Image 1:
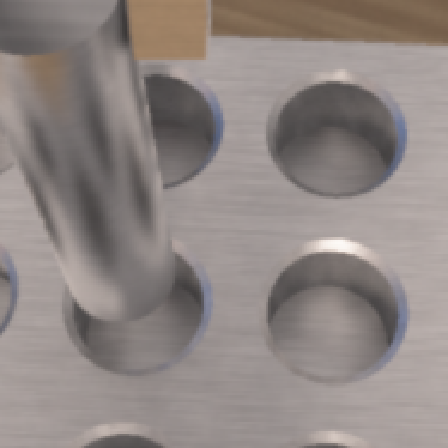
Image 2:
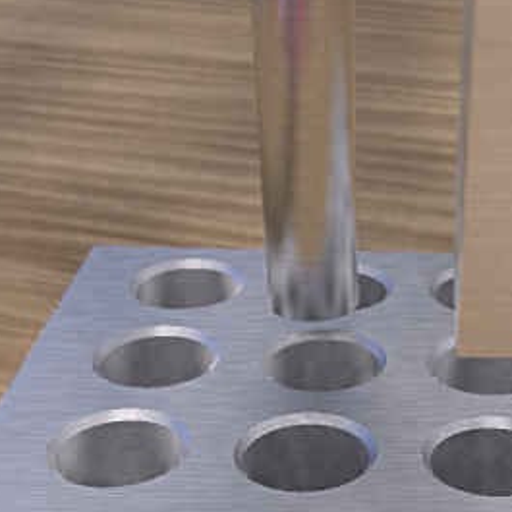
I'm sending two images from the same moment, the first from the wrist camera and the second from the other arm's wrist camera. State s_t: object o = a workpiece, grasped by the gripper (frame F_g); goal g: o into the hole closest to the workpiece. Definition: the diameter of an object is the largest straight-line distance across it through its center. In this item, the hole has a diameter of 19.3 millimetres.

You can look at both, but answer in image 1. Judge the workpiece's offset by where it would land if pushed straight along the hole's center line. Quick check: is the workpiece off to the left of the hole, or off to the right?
It's off to the left.

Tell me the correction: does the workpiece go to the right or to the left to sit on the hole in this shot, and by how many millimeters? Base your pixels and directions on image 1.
To the right, 1 millimeter

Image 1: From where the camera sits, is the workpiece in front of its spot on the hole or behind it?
behind
